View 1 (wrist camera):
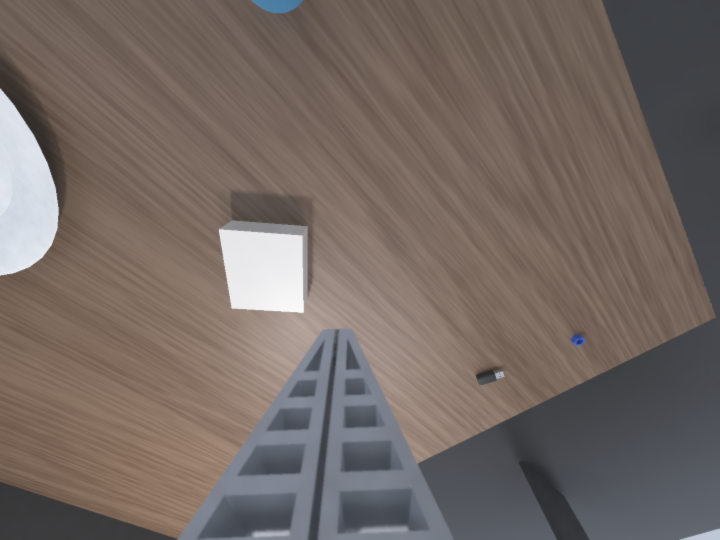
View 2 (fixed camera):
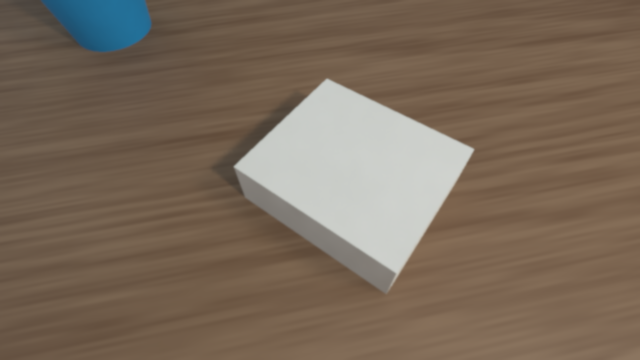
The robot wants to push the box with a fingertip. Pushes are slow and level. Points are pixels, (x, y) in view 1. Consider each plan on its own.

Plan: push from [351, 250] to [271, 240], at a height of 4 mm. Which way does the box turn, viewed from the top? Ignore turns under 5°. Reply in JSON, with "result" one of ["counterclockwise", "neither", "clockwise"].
{"result": "counterclockwise"}

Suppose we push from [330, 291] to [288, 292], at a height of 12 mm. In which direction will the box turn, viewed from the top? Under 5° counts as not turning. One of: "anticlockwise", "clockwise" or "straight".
clockwise

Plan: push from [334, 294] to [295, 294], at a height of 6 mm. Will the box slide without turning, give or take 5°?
No.

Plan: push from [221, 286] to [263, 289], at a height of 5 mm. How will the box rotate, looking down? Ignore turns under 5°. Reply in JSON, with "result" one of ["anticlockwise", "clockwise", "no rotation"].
{"result": "anticlockwise"}

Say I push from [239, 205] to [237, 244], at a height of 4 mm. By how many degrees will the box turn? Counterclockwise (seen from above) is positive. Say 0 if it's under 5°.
22

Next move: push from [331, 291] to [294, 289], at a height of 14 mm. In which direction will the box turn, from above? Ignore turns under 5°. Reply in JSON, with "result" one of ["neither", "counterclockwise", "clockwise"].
{"result": "clockwise"}
